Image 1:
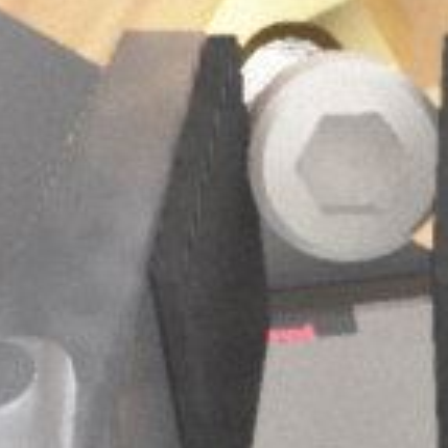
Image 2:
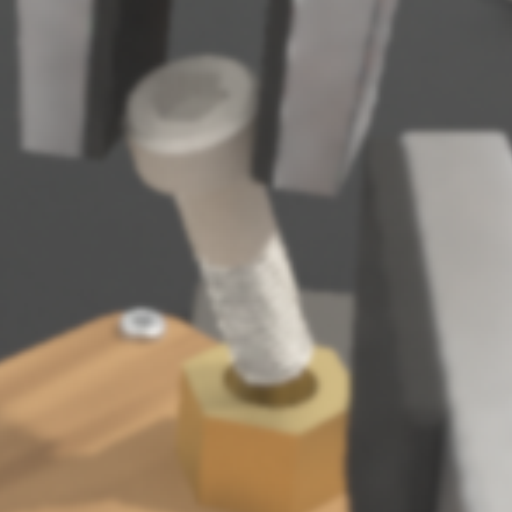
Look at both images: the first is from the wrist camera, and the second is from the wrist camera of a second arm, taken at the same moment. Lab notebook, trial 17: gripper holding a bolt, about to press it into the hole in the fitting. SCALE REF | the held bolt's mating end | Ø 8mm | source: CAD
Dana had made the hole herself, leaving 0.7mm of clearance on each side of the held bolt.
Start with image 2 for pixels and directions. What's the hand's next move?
Swing the bolt's back end 16 degrees to the right and 16 degrees further from the camera, pivoting on its tip. Then slide it straight in.
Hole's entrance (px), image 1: (293, 73)
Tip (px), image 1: (288, 87)
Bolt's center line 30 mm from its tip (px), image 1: (344, 154)
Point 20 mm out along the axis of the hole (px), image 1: (262, 197)
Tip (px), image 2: (273, 355)
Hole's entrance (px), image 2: (270, 381)
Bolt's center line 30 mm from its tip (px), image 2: (198, 126)
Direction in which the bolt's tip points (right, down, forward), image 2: [0.25, 0.71, 0.65]
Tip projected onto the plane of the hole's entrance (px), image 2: (270, 383)
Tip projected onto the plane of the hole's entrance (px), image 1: (293, 69)
